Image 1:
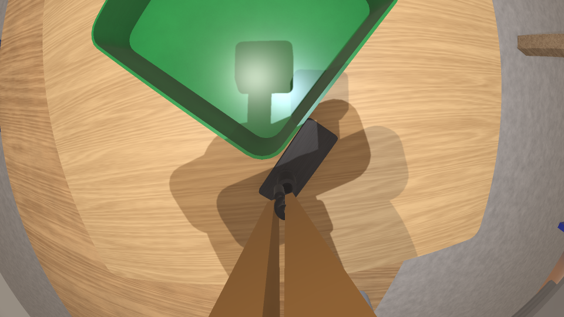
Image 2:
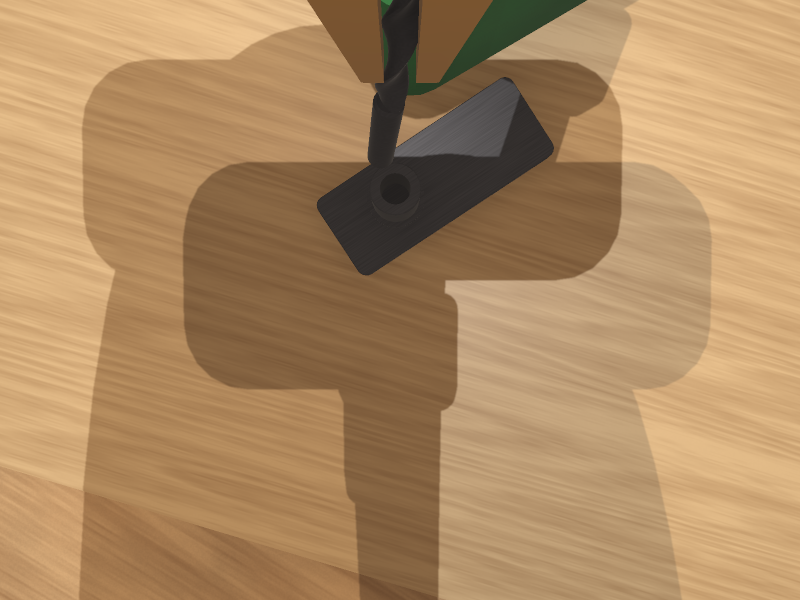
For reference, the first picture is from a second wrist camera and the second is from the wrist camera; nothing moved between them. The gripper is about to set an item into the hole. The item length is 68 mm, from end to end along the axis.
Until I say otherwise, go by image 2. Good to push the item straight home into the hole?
No. Tilt the item's rear end 6.5° to the left and 11.9° toward the bottom of the picture, pivoting on its leading end. Move the item 4.6 mm to the right and 7.5 mm toward the bottom of the picture. Then push it straight in.
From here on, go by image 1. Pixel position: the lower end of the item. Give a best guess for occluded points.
x=278, y=188
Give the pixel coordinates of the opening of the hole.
x=287, y=188
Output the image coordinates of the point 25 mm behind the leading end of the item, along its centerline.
x=279, y=195
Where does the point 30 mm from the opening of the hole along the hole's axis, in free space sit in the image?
x=288, y=204
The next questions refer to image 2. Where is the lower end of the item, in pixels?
x=380, y=157
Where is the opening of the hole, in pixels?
x=395, y=188
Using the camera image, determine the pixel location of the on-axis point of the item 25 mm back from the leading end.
x=387, y=113
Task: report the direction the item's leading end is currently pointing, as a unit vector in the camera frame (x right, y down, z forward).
[-0.11, 0.17, 0.98]
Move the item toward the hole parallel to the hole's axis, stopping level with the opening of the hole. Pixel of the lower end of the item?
x=381, y=166
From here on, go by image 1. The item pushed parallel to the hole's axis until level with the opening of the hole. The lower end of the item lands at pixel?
x=278, y=183
